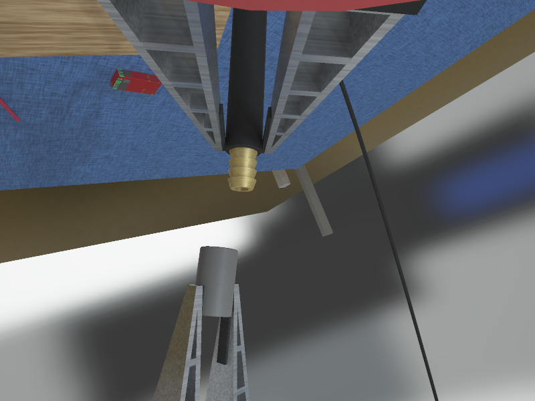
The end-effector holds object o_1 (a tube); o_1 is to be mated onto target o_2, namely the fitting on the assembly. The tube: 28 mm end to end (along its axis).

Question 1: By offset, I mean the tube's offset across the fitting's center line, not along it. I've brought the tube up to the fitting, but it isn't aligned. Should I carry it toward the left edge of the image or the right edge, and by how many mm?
The right edge, 8.4 mm

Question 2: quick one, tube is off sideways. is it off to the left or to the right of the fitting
to the left

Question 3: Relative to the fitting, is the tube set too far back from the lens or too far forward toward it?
Too far back from the lens, 6.9 mm.

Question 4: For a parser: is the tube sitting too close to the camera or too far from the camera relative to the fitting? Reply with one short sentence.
It is too far from the camera.

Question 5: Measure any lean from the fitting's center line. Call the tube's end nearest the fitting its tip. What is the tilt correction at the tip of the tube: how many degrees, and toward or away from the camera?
5° toward the camera

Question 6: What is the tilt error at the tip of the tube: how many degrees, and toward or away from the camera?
5° away from the camera

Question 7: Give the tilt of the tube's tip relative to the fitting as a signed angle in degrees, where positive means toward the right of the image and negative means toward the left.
+3°
